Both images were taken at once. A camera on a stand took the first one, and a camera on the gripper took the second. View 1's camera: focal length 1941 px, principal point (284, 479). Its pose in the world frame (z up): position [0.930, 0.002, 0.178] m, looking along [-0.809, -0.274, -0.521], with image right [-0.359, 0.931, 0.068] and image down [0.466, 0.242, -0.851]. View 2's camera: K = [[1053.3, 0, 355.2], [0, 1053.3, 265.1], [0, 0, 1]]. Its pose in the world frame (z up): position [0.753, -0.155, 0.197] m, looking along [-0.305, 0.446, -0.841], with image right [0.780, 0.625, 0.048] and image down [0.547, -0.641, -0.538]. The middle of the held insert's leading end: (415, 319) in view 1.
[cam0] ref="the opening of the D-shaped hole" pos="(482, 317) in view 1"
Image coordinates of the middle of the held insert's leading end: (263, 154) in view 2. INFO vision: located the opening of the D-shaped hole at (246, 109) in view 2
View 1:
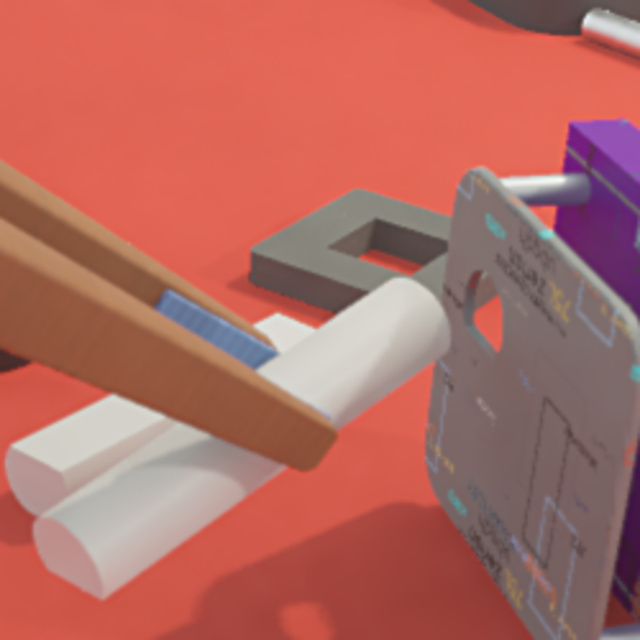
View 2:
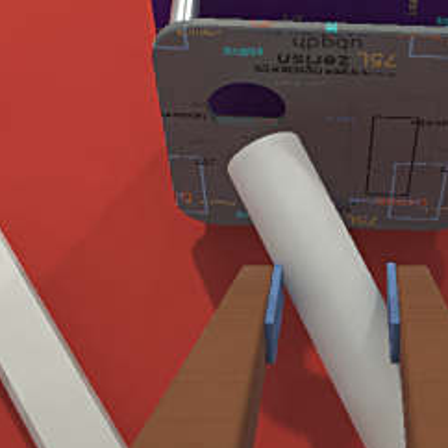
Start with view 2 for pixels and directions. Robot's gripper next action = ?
Swing the held insert's tail end 28° left and 12° towards the camera, pivoting on its tip. Twist it 3° clockwise, as seen from its tail end. Shift the held insert 4 mm left and 3 mm away from the camera. Then push it straight in.
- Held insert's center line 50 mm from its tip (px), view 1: (180, 483)
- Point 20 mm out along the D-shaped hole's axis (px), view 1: (363, 327)
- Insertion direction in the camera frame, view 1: [0.95, -0.10, 0.29]
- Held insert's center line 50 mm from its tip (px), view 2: (387, 397)
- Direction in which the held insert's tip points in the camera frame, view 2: [-0.45, -0.85, 0.27]
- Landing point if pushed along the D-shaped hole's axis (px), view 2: (266, 100)
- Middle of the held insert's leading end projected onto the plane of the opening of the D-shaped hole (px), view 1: (494, 312)

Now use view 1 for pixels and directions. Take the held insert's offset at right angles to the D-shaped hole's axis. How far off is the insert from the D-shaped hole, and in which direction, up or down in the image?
1 mm up

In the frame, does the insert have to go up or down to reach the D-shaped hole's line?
It has to go down in the frame.

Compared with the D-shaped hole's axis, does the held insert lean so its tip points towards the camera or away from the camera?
Away

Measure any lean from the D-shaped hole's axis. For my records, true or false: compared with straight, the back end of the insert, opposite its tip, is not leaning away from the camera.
True
